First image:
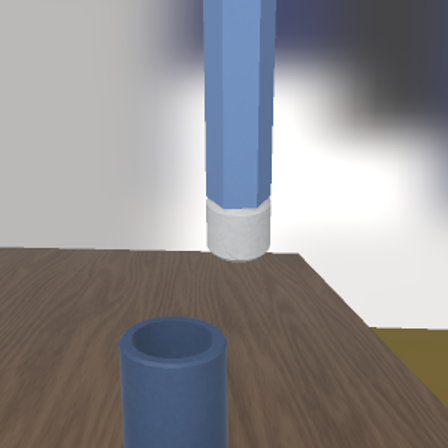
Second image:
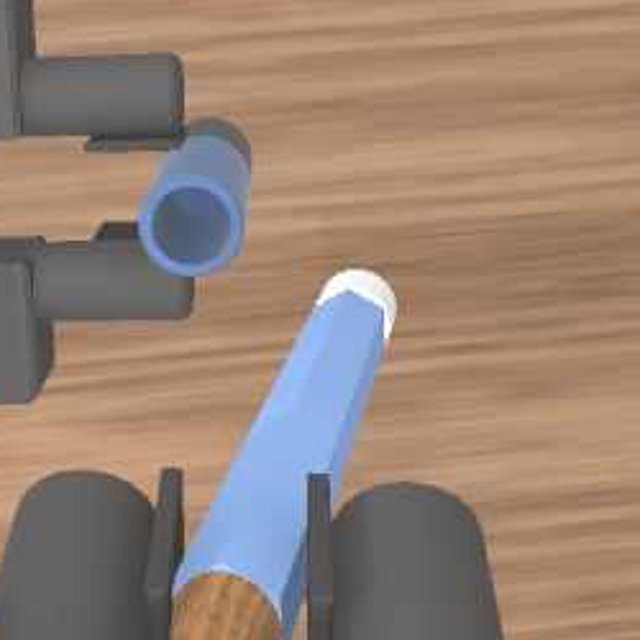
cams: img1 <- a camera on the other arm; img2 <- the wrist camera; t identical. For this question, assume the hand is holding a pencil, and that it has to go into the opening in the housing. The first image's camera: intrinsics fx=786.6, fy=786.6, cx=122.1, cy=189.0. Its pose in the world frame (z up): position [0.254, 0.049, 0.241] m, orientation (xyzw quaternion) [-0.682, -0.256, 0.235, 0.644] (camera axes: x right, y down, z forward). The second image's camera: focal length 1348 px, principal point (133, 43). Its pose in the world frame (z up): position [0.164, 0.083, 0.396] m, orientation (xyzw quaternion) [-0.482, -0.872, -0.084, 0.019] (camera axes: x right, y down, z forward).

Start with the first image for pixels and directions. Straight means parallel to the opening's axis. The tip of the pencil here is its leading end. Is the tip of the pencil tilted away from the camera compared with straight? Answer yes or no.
yes
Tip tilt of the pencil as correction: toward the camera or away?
As correction, the tip should be tilted 10° toward the camera.
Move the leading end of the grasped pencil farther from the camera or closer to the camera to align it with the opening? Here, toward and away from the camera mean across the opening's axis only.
closer
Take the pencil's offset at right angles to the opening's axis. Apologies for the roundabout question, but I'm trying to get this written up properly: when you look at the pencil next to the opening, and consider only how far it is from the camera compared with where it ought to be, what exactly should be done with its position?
Move it closer to the camera
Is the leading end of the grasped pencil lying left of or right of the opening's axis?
right
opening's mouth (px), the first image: (172, 338)
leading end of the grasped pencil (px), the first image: (238, 249)
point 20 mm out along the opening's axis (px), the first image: (169, 199)
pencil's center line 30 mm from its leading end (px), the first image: (239, 71)
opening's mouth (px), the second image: (191, 226)
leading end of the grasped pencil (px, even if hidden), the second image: (359, 303)
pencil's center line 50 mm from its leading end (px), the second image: (297, 451)
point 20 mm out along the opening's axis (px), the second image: (179, 265)
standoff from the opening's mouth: 4.5 mm
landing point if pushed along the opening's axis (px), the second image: (357, 294)
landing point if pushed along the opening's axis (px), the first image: (238, 274)
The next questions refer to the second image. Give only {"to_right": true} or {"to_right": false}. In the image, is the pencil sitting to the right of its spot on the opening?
{"to_right": true}
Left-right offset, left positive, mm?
-23.4 mm
